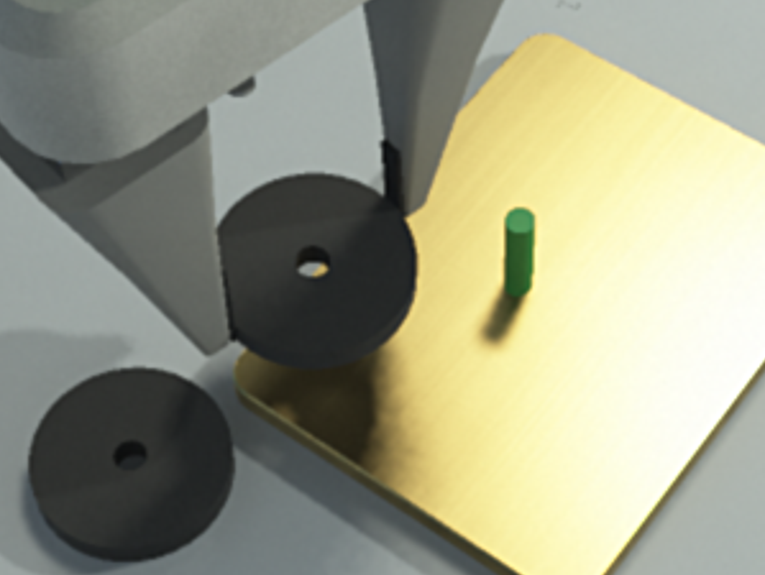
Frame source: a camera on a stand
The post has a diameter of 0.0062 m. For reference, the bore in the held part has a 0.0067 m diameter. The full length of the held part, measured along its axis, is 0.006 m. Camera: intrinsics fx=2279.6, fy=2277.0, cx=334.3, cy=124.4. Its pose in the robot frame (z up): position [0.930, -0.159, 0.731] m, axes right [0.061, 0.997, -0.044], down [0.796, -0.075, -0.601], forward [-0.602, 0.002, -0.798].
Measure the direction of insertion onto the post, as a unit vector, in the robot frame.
[0.00, 0.00, -1.00]
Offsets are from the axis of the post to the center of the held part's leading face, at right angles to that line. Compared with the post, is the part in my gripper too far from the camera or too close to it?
It's too close to the camera.
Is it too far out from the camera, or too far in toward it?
Too far in toward the camera, 13.9 mm.
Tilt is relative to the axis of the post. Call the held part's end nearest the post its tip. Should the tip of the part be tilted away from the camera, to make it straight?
No
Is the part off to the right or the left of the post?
It's off to the left.
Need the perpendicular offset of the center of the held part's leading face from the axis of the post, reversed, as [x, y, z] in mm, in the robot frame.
[-11.4, 40.5, 0.0]
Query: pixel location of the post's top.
[520, 219]
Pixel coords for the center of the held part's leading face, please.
[313, 277]
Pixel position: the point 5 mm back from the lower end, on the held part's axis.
[312, 264]
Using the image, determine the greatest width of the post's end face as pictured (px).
32 px
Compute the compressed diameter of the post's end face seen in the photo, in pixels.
26 px
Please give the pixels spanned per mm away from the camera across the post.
4.3
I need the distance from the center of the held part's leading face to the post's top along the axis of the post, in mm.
2.6 mm
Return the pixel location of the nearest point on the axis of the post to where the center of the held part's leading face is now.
[520, 212]
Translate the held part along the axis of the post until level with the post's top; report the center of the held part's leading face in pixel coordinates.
[314, 285]
